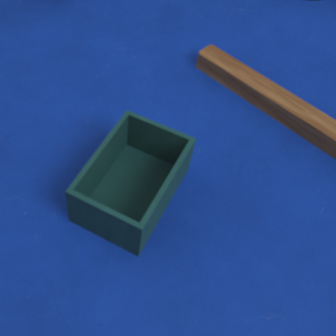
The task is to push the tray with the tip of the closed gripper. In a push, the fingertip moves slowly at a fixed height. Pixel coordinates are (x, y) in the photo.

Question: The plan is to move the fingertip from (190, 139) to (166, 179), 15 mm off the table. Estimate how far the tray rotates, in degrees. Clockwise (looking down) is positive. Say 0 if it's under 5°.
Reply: 19
